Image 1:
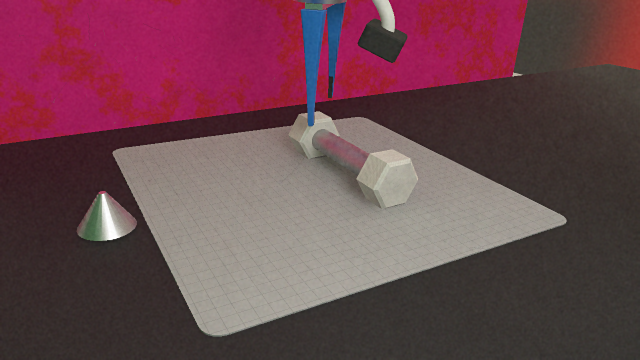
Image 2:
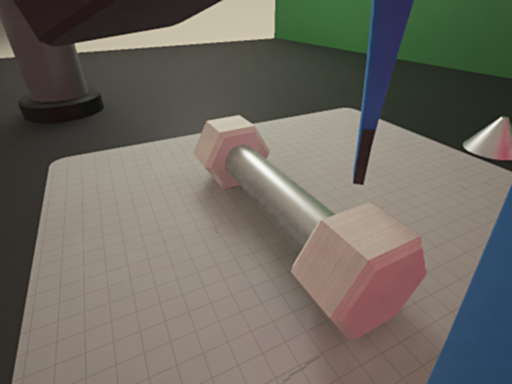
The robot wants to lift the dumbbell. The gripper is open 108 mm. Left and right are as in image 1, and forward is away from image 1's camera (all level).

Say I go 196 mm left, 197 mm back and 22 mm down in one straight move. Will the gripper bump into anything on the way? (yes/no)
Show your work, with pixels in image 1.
Path of the gripper's tip: (321, 110) to (71, 198)
Height above the table: 45 mm to 23 mm
Nothing is in the way.
Answer: no
